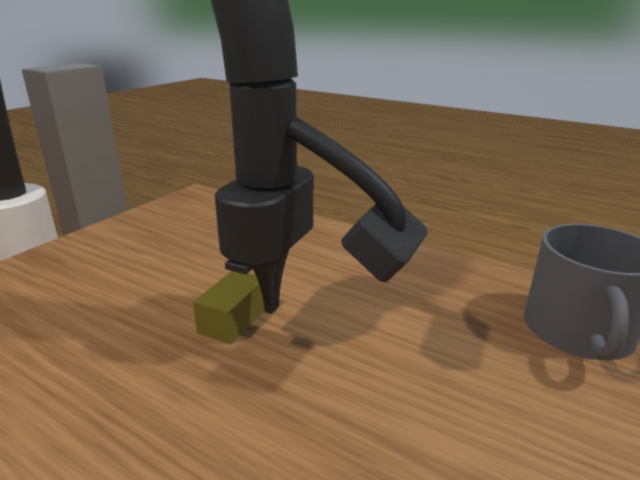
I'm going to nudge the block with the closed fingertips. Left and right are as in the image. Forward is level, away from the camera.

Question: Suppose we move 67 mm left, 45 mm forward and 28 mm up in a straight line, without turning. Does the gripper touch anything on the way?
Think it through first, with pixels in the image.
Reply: Path of the gripper's tip: (272, 309) to (198, 252)
Height above the table: 22 mm to 50 mm
After 21 mm, a finger hits the block at (250, 291).
Answer: Yes.
